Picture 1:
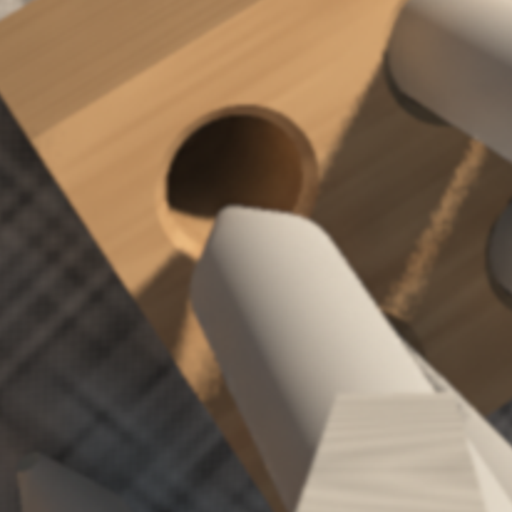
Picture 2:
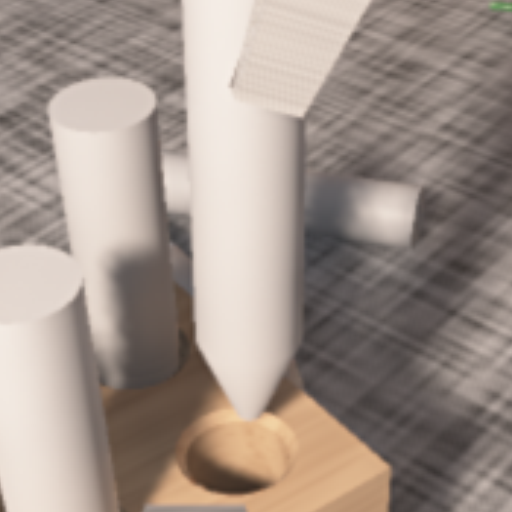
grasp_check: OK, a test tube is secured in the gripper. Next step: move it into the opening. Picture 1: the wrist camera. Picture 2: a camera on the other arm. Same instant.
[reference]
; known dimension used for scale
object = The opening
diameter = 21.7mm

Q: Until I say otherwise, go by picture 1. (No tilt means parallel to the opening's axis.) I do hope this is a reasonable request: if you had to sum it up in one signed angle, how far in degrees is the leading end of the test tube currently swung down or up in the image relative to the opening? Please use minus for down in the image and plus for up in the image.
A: +7°
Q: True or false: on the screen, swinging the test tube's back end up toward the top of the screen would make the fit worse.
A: False
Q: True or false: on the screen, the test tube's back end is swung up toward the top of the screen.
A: False
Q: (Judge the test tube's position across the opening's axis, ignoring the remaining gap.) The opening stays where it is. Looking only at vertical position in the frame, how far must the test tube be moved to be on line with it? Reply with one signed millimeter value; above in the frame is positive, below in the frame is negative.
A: +3 mm
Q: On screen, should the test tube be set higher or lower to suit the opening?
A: higher
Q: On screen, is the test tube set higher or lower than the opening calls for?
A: lower
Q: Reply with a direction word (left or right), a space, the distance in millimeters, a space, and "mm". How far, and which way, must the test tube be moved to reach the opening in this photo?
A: right 4 mm
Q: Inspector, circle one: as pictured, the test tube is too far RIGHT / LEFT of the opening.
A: Left
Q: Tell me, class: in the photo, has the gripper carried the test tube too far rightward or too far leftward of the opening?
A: It has carried it too far leftward.
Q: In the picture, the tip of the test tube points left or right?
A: right
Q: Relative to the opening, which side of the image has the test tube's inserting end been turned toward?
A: Right
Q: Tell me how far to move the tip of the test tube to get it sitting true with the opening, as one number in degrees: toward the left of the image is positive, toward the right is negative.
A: 3°
